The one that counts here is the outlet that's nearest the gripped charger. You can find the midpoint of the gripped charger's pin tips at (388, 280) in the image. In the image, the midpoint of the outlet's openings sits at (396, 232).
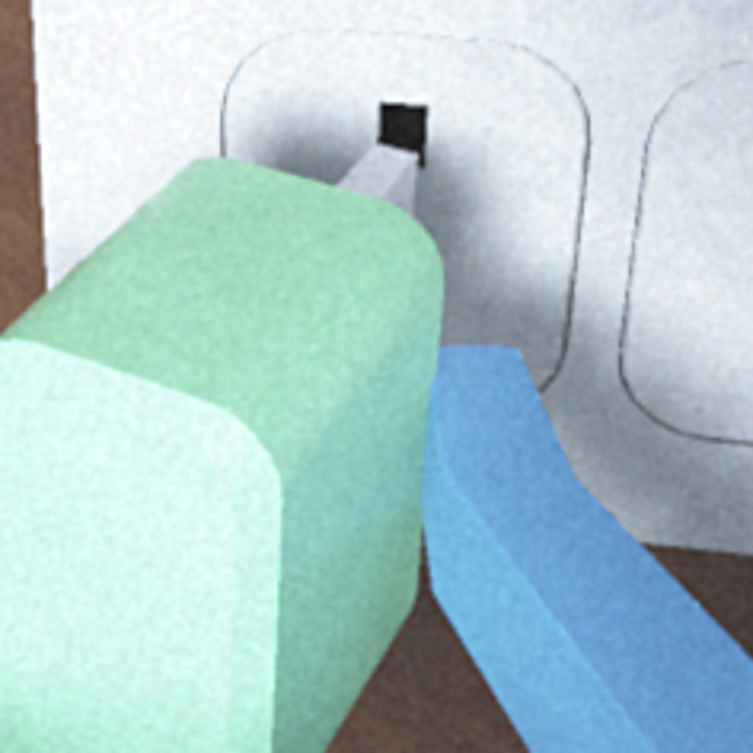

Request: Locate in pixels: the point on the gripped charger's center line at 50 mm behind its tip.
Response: (115, 623)
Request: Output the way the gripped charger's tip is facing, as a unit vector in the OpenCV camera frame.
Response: [0.49, -0.41, 0.77]
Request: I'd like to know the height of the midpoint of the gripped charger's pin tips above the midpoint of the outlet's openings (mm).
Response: 10.8 mm
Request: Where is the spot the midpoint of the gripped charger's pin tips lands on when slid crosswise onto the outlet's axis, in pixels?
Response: (388, 295)
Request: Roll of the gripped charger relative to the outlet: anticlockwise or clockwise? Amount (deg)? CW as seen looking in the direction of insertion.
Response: Clockwise, 0.7°
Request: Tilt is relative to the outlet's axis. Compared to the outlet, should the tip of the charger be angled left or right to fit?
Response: Left.
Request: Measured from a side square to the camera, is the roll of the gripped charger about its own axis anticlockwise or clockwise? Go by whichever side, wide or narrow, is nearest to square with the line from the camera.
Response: Anticlockwise
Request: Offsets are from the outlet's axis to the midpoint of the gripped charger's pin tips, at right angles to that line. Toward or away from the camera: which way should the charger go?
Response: Away from the camera
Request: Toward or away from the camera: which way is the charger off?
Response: Toward the camera
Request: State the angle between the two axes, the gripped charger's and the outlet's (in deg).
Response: 18.9°
